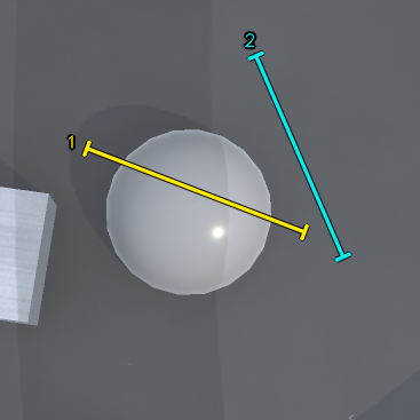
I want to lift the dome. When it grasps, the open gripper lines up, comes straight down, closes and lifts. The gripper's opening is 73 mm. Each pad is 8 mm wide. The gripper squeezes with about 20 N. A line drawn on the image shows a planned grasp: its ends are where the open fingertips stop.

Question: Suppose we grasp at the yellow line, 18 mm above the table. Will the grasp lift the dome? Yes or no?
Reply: No
